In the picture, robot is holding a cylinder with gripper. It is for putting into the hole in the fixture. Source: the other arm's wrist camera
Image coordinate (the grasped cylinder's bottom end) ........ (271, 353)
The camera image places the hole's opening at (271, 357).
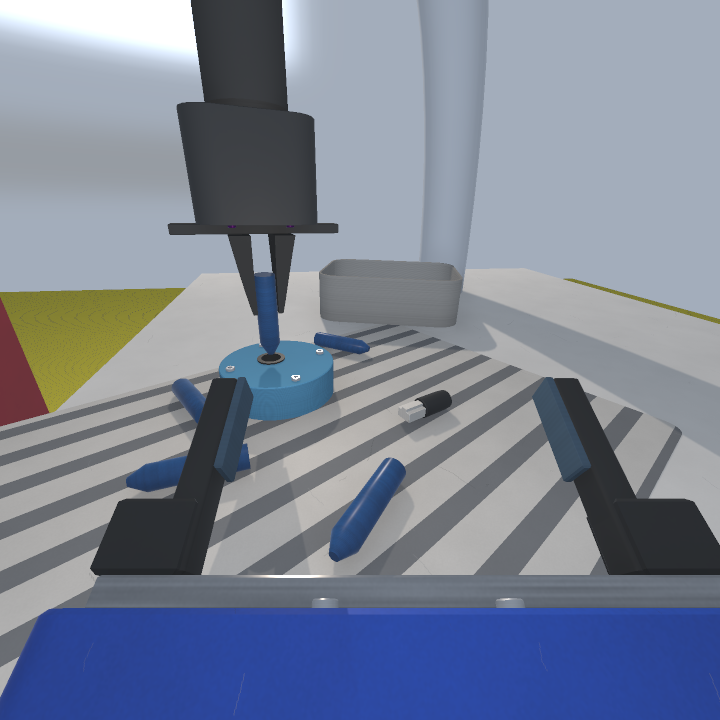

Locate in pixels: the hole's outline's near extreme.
(271, 361)
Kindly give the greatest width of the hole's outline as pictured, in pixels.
20
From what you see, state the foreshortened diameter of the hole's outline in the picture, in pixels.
8
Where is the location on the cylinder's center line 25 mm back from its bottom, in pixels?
(268, 321)
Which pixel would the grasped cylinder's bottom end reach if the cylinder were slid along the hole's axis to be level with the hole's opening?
(271, 361)
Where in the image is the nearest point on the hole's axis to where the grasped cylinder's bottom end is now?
(270, 349)
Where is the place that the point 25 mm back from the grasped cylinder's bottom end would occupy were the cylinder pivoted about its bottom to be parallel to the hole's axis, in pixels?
(268, 321)
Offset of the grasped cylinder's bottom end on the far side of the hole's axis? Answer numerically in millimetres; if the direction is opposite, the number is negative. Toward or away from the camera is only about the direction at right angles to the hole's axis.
-6.7
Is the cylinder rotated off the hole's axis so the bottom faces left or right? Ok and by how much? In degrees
0°
